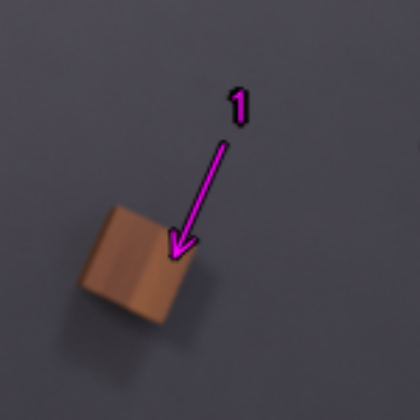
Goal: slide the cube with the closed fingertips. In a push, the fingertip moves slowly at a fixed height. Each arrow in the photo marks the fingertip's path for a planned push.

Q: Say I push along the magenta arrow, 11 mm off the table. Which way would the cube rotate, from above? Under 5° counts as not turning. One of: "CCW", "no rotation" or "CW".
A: CW
